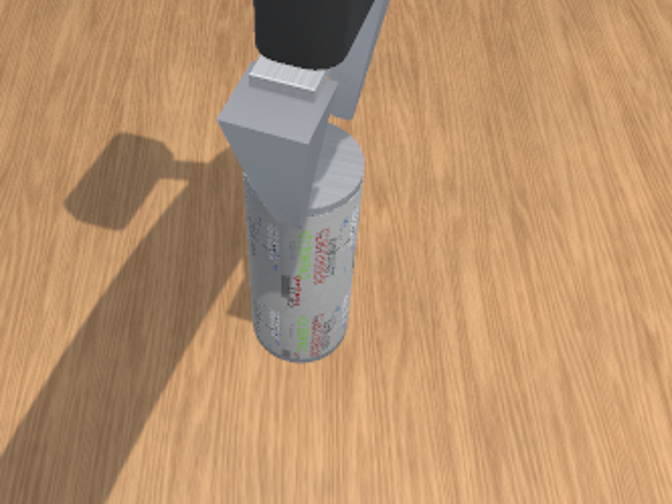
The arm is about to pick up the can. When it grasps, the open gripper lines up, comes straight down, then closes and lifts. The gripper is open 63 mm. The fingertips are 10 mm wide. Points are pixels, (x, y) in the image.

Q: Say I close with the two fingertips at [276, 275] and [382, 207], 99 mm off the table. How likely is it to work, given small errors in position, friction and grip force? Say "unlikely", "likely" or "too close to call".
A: too close to call
